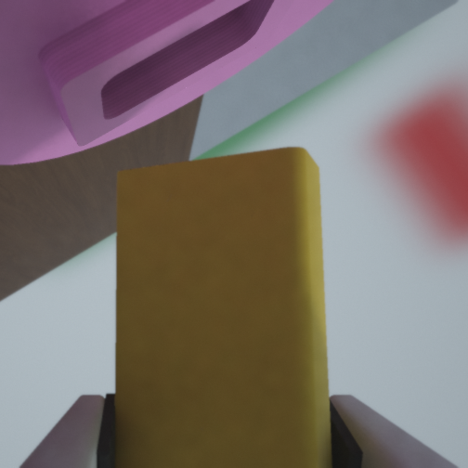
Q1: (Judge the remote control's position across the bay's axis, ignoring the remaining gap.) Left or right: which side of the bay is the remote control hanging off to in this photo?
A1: left

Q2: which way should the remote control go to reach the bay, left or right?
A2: right

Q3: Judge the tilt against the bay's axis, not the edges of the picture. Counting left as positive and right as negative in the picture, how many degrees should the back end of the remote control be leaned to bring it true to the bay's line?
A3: -29°

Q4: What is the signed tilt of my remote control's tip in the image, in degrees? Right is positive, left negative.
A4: 29°

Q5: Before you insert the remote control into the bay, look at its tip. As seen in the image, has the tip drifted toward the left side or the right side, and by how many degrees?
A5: The right side, 29 degrees

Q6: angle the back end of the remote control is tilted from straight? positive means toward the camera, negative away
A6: +13°

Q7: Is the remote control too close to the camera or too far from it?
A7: Too close

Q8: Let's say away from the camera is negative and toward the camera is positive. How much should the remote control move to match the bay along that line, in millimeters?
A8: -2.2 mm

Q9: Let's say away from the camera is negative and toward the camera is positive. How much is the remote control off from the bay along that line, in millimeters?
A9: +2.2 mm
